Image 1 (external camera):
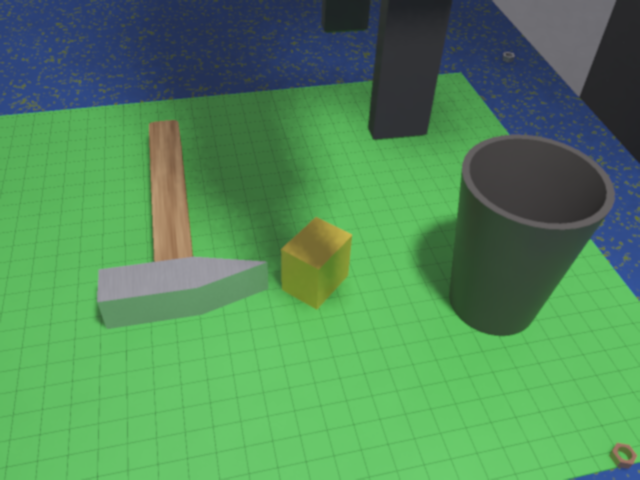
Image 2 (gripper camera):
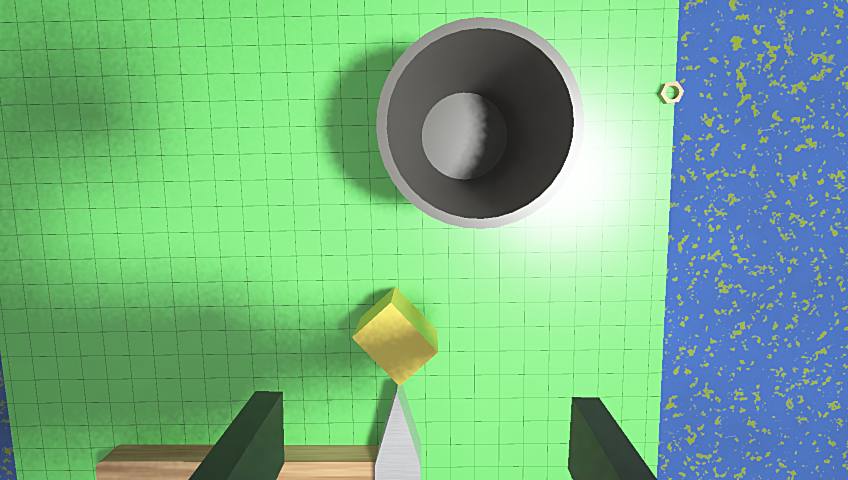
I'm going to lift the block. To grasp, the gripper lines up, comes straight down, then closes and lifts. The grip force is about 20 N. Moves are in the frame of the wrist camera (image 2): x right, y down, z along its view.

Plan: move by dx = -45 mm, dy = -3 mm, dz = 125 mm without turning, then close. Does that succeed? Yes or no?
No
